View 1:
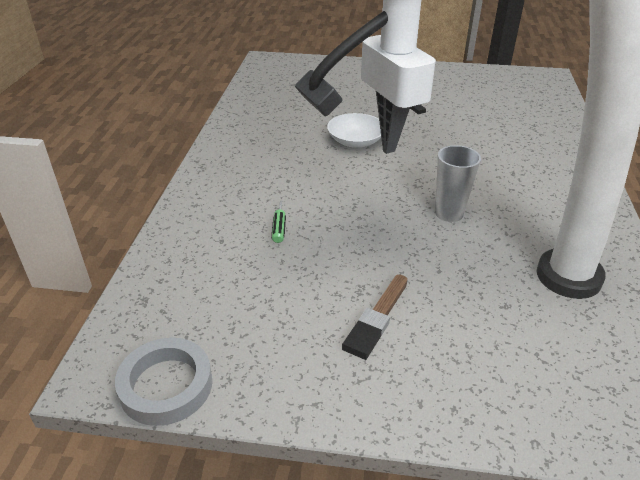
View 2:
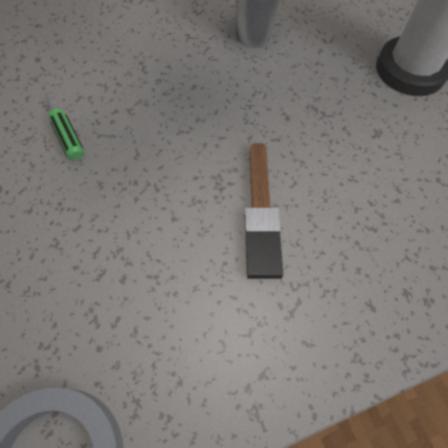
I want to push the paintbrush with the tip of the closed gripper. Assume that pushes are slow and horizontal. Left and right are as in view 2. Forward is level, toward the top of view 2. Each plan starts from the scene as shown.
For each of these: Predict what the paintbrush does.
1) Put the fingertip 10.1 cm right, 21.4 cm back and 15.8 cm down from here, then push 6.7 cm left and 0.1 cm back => It slides, and turns clockwise by about 30° (seen from above).
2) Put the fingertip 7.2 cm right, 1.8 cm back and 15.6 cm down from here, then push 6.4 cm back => It slides along with almost no turn.
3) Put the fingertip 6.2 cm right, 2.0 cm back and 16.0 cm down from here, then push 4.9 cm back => It slides along with almost no turn.
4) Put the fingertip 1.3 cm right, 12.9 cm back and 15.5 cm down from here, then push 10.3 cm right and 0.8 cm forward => It slides, and turns clockwise by about 45° (seen from above).
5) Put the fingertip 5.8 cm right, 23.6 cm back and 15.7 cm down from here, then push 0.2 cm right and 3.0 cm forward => It slides along with almost no turn.
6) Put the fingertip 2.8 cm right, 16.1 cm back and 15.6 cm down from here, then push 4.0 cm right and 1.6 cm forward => It slides along with almost no turn.
